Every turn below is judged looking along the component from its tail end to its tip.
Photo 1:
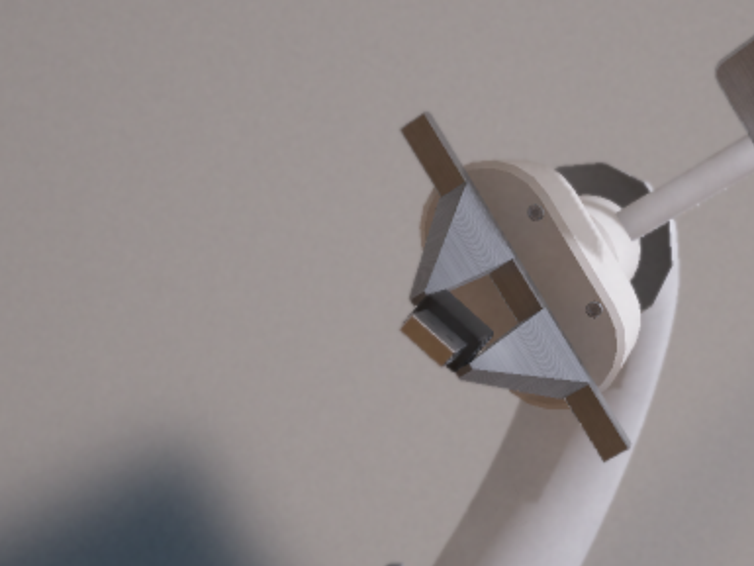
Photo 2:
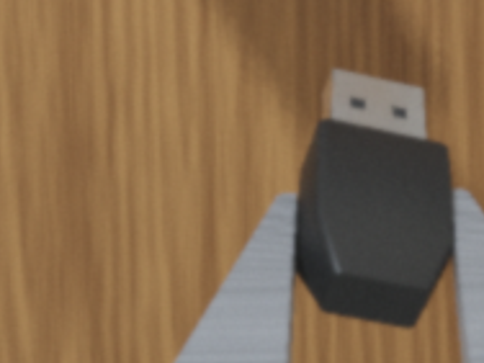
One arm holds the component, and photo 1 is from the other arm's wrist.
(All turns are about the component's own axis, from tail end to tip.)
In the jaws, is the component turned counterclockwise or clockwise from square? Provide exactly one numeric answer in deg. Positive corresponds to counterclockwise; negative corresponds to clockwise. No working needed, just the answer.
-17
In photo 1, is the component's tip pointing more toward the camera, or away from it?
Toward
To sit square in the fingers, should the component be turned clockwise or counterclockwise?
Counterclockwise
